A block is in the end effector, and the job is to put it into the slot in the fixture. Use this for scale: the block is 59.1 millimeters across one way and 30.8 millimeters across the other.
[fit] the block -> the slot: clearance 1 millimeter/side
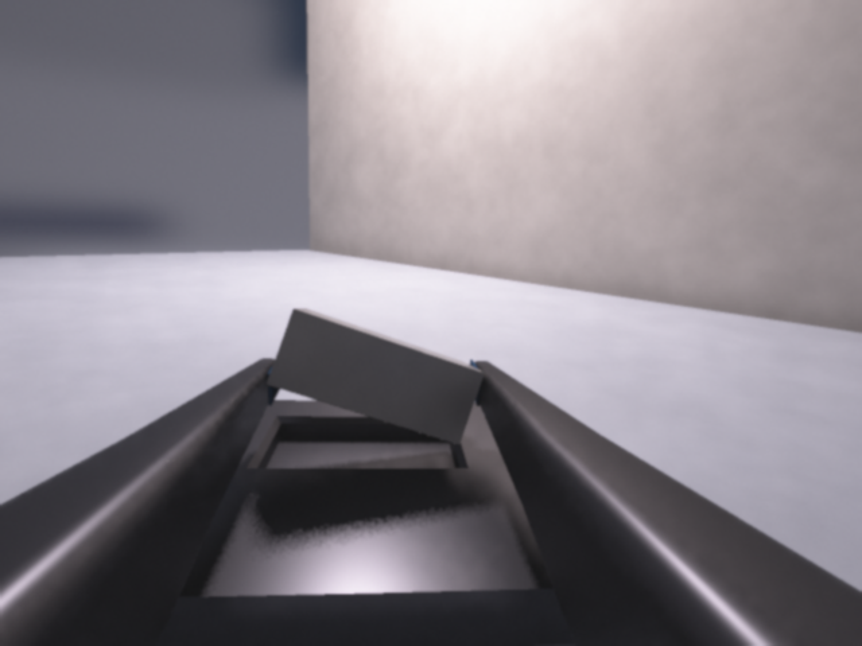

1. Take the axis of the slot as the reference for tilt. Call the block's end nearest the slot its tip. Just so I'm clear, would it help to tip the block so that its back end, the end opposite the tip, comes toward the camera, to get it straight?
Yes
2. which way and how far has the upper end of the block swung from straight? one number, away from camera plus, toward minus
+11°
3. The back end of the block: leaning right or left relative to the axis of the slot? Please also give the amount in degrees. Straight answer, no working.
Right, 18°
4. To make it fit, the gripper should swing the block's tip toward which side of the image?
Right
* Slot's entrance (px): (363, 439)
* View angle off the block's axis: 79°
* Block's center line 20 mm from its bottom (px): (385, 346)
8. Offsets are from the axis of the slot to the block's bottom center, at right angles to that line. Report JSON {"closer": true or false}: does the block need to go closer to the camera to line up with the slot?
{"closer": false}
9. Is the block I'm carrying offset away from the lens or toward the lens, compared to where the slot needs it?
It's offset toward the lens.
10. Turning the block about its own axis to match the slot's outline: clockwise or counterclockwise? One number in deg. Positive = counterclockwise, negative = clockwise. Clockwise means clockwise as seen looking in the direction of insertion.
-1
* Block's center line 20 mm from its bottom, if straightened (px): (366, 345)
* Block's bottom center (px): (365, 405)
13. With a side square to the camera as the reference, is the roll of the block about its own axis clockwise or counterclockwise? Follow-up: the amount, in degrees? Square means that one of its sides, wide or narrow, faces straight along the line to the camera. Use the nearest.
Counterclockwise, 4°
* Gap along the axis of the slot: 13.0 mm
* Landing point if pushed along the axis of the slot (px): (365, 442)
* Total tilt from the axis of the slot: 21°
